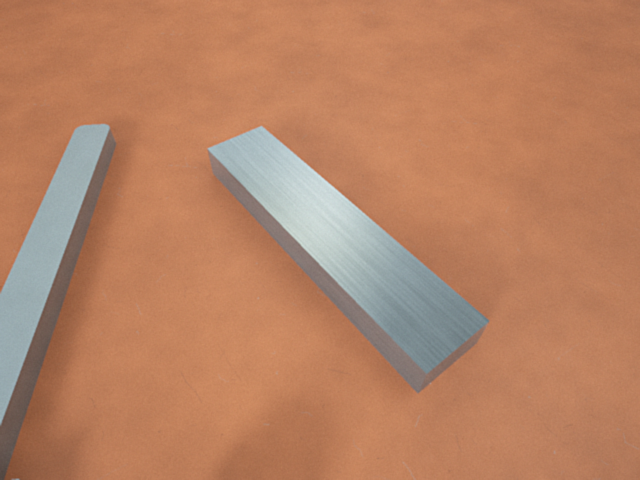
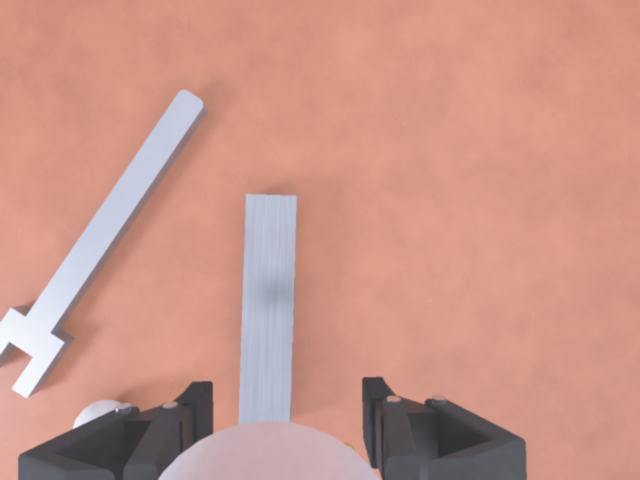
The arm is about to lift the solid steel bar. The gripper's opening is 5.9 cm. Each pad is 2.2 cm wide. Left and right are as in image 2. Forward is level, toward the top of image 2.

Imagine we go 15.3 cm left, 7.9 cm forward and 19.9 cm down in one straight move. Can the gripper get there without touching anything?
No
